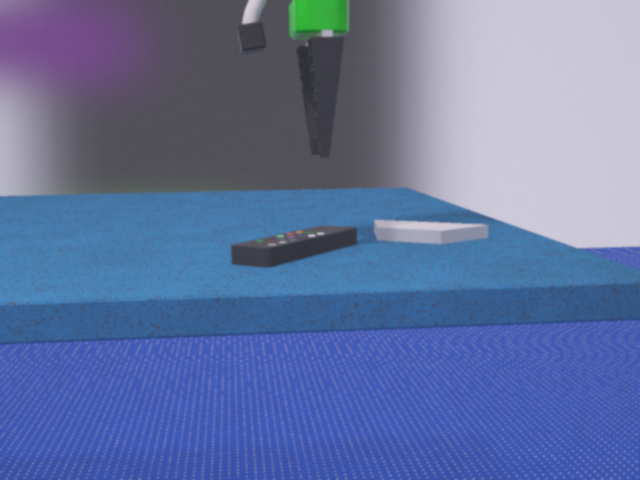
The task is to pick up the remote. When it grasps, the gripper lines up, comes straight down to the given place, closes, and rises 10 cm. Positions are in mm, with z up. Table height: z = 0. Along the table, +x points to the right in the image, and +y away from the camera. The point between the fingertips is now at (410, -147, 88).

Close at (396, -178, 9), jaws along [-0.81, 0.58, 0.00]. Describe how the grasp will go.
It's held firmly, and lifts cleanly.
